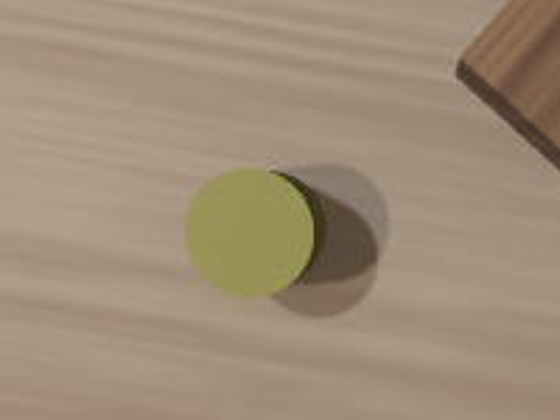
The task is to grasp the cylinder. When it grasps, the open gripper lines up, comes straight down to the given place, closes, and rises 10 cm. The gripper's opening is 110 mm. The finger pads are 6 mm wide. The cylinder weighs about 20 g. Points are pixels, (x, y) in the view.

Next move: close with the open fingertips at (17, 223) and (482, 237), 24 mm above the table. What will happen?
It's held firmly, and lifts cleanly.
